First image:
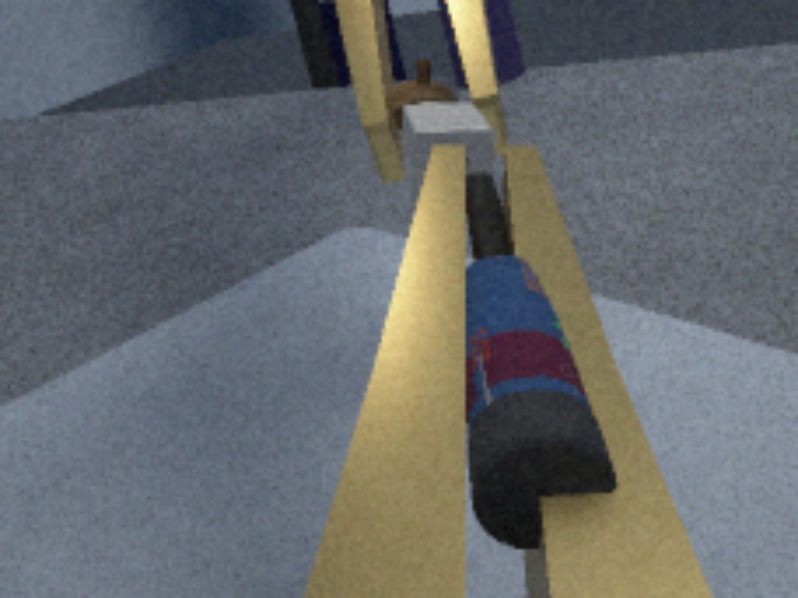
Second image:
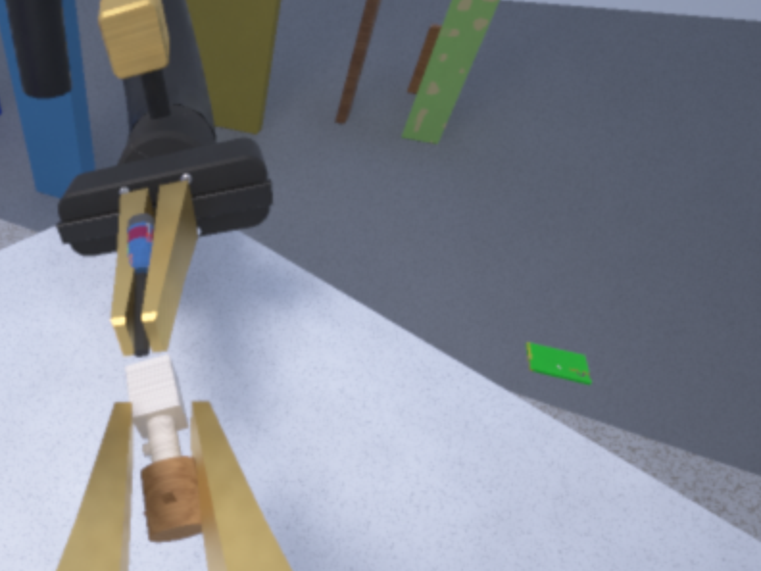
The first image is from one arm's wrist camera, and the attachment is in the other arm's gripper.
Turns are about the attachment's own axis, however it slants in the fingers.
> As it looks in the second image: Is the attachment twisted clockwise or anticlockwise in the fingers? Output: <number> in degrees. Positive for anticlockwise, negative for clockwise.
15

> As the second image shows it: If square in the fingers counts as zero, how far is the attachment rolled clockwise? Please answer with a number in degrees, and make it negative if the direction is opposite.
-15

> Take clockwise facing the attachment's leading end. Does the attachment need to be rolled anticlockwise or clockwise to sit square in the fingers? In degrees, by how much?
15° anticlockwise
